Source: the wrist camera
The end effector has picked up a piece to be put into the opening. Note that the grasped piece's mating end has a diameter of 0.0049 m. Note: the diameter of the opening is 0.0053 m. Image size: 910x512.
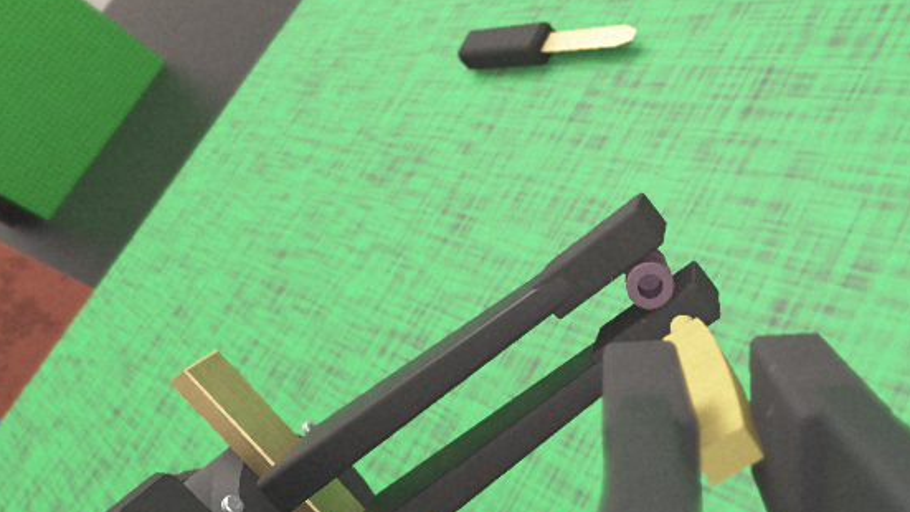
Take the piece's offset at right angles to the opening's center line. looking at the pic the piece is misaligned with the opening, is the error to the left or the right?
to the right

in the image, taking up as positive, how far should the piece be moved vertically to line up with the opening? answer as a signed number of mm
+5.7 mm
